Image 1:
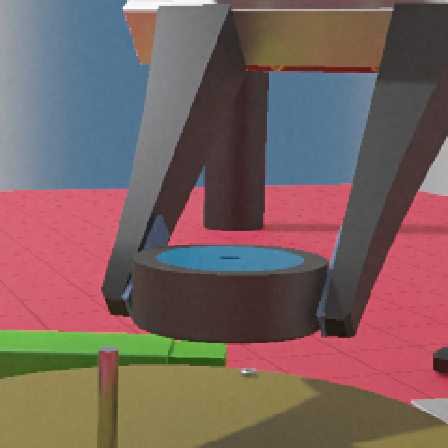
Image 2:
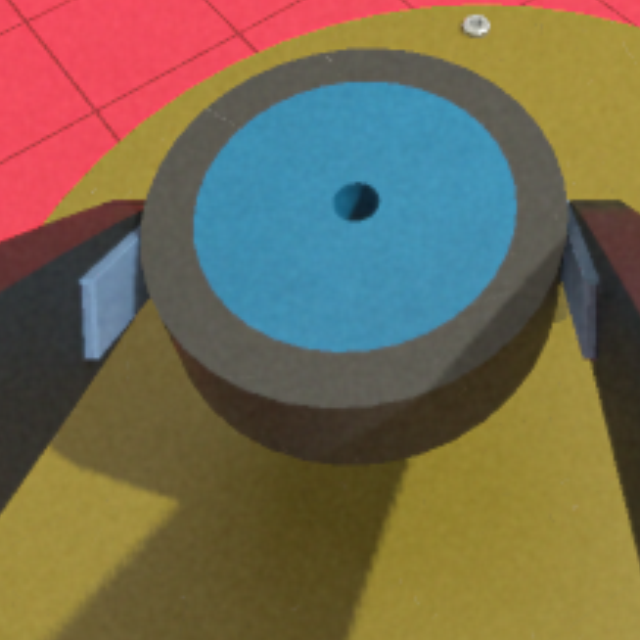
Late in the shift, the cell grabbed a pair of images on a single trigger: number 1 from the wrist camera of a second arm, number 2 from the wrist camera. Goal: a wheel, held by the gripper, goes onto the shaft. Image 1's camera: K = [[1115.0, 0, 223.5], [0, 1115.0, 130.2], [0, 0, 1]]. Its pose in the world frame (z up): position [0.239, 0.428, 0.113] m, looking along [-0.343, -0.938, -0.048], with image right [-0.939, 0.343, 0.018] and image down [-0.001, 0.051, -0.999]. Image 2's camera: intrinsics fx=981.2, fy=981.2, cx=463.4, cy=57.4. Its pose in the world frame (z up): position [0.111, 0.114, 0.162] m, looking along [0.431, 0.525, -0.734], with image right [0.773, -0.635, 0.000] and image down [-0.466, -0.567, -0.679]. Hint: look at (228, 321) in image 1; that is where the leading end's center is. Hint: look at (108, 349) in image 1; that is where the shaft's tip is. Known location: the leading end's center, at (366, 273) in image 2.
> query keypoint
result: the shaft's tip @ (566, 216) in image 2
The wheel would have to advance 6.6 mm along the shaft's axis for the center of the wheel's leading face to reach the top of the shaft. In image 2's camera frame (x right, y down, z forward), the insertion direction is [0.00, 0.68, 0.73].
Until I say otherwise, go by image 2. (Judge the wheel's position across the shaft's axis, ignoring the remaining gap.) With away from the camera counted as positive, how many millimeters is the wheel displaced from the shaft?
-13.3 mm
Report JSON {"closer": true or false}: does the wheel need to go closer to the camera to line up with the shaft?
{"closer": false}
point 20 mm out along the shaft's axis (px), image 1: (109, 268)
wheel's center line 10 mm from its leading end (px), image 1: (229, 281)
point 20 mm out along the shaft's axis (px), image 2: (578, 127)
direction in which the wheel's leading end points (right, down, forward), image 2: [0.00, 0.68, 0.73]
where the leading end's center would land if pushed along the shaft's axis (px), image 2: (370, 299)
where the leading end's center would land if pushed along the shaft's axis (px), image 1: (228, 347)
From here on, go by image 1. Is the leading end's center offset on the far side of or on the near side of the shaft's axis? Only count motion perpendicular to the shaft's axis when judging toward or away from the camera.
far side
